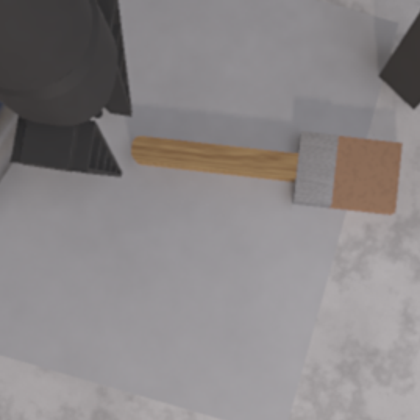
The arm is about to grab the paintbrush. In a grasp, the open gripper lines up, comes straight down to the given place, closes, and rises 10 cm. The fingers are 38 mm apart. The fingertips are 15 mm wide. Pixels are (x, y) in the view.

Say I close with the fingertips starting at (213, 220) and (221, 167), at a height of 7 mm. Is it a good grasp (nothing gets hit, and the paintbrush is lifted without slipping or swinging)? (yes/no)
no
